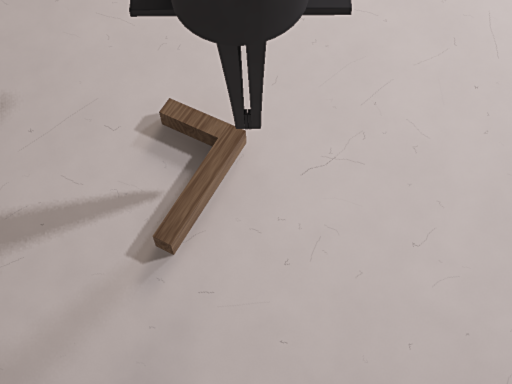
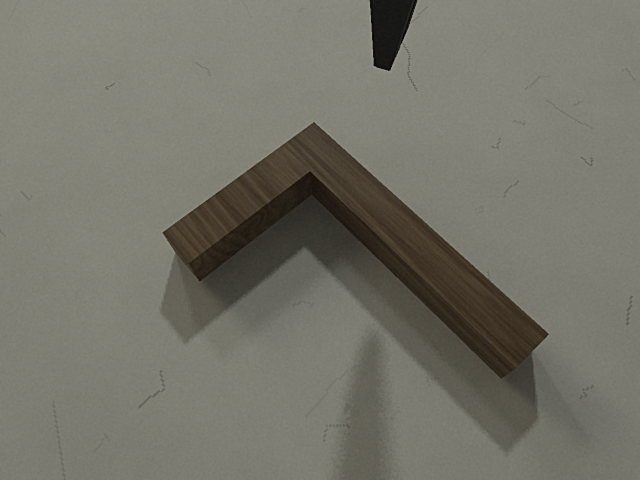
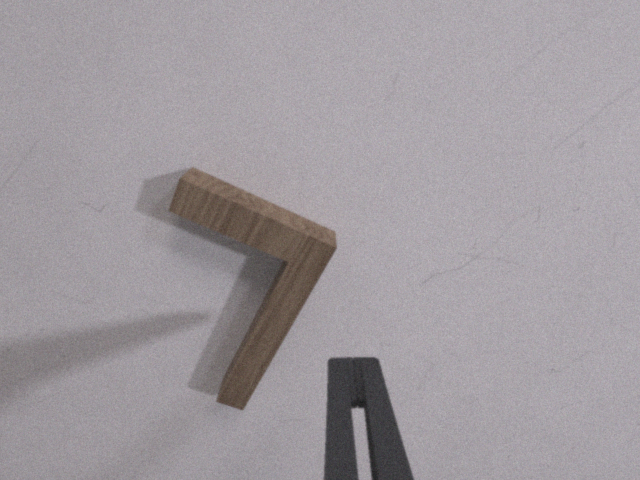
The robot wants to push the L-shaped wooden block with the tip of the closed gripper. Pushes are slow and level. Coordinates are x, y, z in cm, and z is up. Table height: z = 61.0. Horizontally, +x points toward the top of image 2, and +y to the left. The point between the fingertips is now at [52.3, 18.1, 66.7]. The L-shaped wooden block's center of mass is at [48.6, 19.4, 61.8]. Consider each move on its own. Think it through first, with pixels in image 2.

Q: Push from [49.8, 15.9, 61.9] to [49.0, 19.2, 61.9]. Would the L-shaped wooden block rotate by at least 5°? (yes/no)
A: Center of mass: [347, 231]
Path: [440, 199] to [352, 220]
Looking along the push, its line passes 0.4 cm right of the center of mass.
That leaves almost no lever to turn it.
Answer: no

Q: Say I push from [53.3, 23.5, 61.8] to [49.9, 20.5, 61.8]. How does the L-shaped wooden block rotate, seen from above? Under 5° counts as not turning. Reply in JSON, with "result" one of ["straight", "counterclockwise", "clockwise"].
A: Center of mass: [347, 231]
Path: [240, 126] to [315, 200]
The line of the push goes through the center of mass.
That leaves almost no lever to turn it.
Answer: {"result": "straight"}
